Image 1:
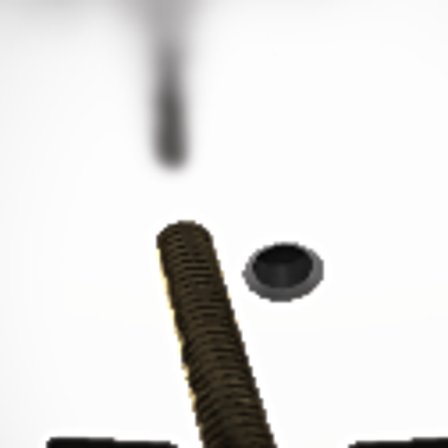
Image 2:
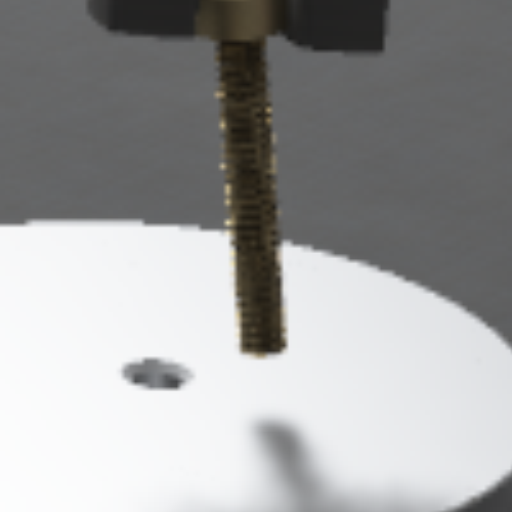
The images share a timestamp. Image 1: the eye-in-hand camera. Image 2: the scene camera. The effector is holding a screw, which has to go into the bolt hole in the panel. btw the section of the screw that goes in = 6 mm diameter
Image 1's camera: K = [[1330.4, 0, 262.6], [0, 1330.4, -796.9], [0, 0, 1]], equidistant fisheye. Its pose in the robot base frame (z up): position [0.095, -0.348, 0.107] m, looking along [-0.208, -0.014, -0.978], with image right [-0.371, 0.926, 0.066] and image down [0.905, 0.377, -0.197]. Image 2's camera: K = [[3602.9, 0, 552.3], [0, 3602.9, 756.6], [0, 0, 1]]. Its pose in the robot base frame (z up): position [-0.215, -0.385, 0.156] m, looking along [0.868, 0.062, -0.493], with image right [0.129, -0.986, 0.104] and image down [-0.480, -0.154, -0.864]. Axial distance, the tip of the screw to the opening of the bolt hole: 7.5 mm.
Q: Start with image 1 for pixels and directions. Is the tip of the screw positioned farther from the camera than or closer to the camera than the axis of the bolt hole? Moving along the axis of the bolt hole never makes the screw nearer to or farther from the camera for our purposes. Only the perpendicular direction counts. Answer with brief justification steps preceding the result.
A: Image 1: leading end at [182, 240], bolt hole at [283, 272]
Image 2: leading end at [263, 348], bolt hole at [157, 374]
Let g be the gap along the axis, d the offset away from image 1's camera, and s the offset to the right in image 1
s ≈ -9.8 mm
In image 1 it looks -4.6 mm out along the axis: 0.57 g + 0.82 d + 0.05 s = -4.6
In image 2 it looks 3.7 mm out along the axis: 0.91 g + 0.4 d - 0.1 s = 3.7
Solving: g = 7.5 mm, d = -10.2 mm
Final answer: Closer
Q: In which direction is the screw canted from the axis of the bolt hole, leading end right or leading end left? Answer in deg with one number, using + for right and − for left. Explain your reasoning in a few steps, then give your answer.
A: Leading end at [182, 240]
30 mm back along its center line: [235, 435]
If it were straight, that would be at [188, 424]
The difference has a component of 46.1 px right
At about 12.76 px/mm, that's 46.1 / 12.76 = 3.6 mm
Its back end leans asin(3.6 / 30) = 7° that way, so its leading end points left
Final answer: -7
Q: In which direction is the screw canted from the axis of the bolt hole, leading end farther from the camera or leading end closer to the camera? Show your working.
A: If it were straight, the screw would be seen about 33° from end-on
It's seen about 37° from end-on
Its back end leans 37 - 33 = 4° farther from the camera, so its leading end points closer to the camera
Final answer: Closer
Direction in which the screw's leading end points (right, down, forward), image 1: [-0.19, 0.14, 0.97]
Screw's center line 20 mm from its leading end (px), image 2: [250, 185]
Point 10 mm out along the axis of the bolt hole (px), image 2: [161, 296]
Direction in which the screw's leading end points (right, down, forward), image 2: [0.03, 0.88, 0.48]
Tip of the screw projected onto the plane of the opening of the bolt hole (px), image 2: [258, 407]
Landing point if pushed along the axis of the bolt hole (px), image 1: [182, 204]
